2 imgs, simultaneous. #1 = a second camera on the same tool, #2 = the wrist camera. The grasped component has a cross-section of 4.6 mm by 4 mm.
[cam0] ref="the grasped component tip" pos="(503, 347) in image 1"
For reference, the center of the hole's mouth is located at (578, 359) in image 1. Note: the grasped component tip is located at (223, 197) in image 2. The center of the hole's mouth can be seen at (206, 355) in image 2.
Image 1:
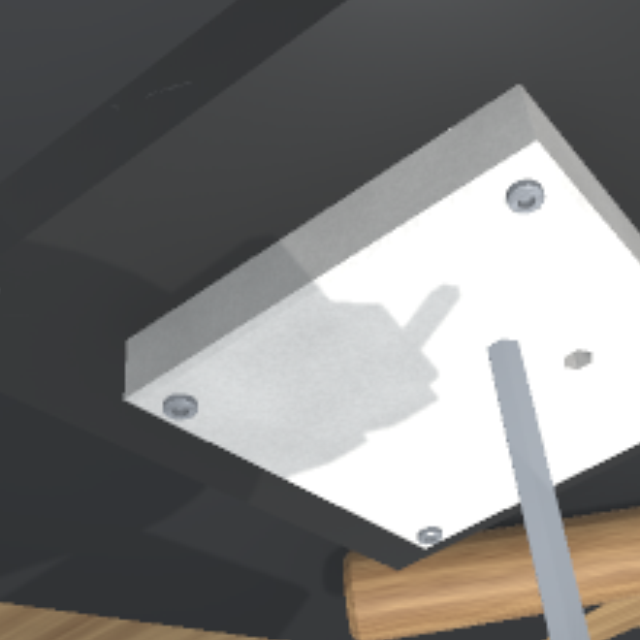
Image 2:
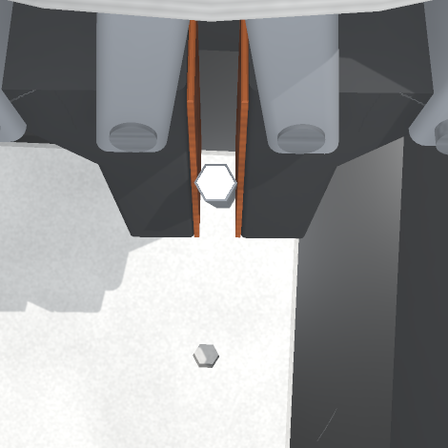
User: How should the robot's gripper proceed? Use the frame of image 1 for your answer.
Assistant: Move the grasped component 9.9 mm right and 29.8 mm away from the camera. Then guide it straight in.
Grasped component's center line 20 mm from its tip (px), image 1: (534, 483)
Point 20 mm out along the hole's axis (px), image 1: (607, 463)
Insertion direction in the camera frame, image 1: [-0.21, -0.80, 0.56]
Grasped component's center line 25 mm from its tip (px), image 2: (221, 193)
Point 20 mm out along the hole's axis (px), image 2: (204, 370)
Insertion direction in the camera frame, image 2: [0.00, -0.01, 1.00]
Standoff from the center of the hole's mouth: 17.2 mm
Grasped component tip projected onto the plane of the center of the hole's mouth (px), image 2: (223, 201)
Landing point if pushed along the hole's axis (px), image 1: (480, 251)
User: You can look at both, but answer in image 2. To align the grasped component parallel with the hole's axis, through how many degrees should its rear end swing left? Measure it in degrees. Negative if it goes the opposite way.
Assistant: -1
